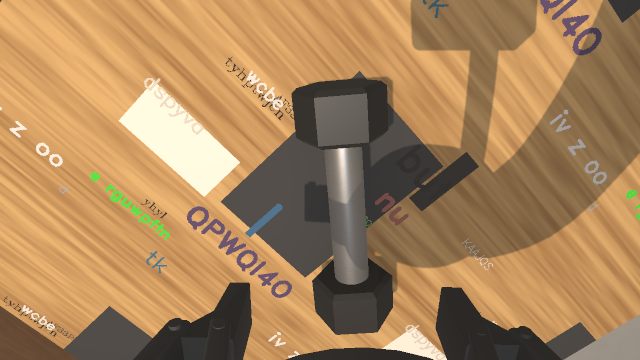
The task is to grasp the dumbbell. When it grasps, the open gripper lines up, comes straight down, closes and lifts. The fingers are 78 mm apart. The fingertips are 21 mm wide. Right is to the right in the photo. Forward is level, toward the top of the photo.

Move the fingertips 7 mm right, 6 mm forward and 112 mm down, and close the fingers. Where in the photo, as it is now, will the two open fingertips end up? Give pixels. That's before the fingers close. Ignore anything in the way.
(289, 191) and (405, 193)

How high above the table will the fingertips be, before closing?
18 mm

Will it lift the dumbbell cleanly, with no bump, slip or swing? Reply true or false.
true
